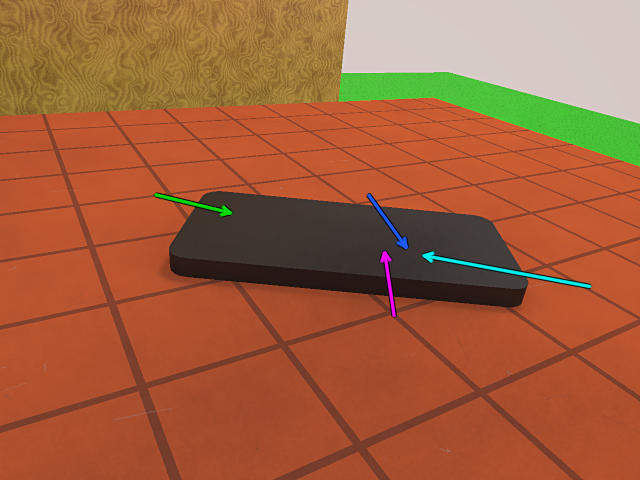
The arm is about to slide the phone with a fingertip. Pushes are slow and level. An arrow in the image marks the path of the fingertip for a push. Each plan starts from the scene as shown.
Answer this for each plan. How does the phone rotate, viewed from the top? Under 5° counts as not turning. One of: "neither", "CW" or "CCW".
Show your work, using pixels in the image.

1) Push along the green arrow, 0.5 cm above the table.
Center of mass: (347, 241)
Path: (156, 194) to (230, 212)
Looking along the push, its line passes 0.1 cm left of the center of mass.
That leaves almost no lever to turn it.
Answer: neither

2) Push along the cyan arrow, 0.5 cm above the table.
Center of mass: (347, 241)
Path: (589, 286) to (424, 255)
Looking along the push, its line passes 0.1 cm right of the center of mass.
That leaves almost no lever to turn it.
Answer: neither
